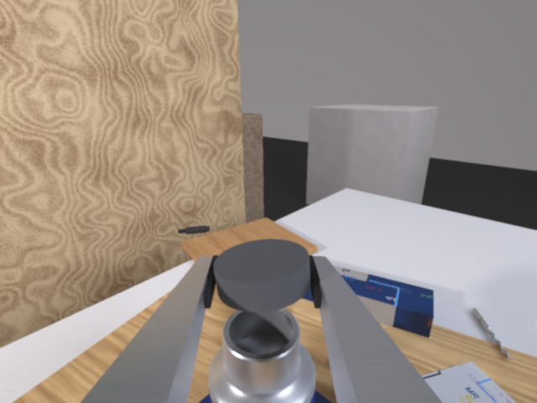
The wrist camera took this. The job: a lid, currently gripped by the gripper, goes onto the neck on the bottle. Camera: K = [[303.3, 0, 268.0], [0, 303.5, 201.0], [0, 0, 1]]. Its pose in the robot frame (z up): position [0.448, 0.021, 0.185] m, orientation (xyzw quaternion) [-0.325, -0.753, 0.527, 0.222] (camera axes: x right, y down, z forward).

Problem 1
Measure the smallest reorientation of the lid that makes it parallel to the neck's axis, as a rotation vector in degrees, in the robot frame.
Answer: [-7, 0, 0]
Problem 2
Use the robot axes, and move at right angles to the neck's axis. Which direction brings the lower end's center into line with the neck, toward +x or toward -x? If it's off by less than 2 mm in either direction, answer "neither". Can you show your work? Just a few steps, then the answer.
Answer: Move to the right ≈ -1.7 mm, along [-0.71, 0.70, 0.00]
Move away from the viewer ≈ -0.4 mm, along [-0.70, -0.71, 0.00]
x: -1.7 × -0.71 + -0.4 × -0.7 = 1.5 mm
=> neither
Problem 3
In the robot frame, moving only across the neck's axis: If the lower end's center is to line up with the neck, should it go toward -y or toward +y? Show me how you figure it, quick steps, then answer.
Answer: Move to the right ≈ -1.7 mm, along [-0.71, 0.70, 0.00]
Move away from the viewer ≈ -0.4 mm, along [-0.70, -0.71, 0.00]
y: -1.7 × 0.7 + -0.4 × -0.71 = -0.9 mm
=> -y
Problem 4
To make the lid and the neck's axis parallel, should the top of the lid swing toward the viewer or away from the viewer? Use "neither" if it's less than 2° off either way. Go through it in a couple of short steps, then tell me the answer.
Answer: If it were straight, the lid would be seen about 55° from end-on
It's seen about 60° from end-on
Its top leans 60 - 55 = 5° away from the viewer, so its lower end points toward the viewer
=> toward
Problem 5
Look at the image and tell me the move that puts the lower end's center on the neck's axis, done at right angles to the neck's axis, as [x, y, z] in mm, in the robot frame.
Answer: [1.5, -0.9, 0.0]
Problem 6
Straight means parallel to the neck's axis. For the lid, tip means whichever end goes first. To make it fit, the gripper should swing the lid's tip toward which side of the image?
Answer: Left
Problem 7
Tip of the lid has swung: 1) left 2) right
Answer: 2
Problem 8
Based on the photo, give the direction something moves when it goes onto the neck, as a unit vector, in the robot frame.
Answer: [0.00, 0.00, -1.00]
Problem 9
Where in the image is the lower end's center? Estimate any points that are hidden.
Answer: (264, 283)
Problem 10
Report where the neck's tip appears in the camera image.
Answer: (261, 328)
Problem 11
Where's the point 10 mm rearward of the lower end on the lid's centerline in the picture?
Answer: (261, 262)
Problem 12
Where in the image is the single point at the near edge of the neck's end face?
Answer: (261, 359)
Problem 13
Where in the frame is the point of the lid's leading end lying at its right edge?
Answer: (310, 279)
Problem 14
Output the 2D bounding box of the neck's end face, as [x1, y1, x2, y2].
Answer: [223, 303, 298, 359]
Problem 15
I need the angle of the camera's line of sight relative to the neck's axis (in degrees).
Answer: 47°
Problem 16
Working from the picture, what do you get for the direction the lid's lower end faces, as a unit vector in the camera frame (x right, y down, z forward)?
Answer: [0.10, 0.96, 0.27]
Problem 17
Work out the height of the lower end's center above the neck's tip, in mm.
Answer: 23.5 mm
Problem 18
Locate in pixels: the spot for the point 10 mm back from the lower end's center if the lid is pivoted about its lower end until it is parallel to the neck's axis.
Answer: (263, 263)
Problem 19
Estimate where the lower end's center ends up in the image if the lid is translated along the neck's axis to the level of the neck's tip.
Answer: (264, 327)
